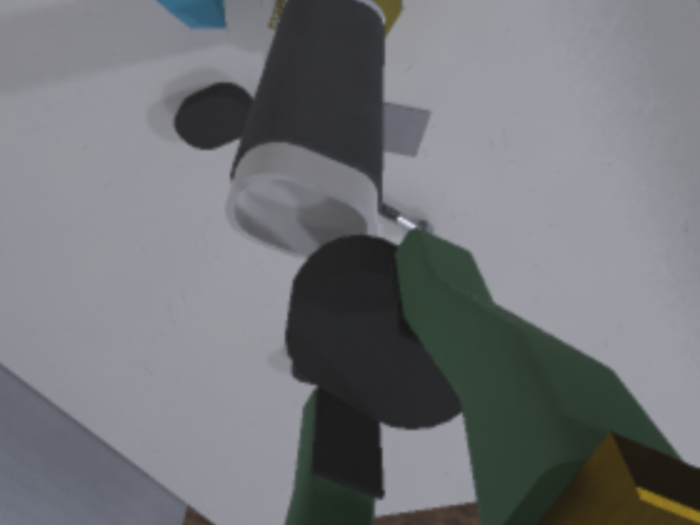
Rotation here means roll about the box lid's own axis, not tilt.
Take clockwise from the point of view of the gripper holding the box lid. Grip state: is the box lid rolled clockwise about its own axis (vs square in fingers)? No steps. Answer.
yes
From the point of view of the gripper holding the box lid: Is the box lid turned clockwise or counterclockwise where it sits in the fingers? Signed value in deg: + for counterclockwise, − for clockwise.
-11
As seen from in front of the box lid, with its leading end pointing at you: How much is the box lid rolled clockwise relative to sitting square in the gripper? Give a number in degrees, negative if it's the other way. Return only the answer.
-11
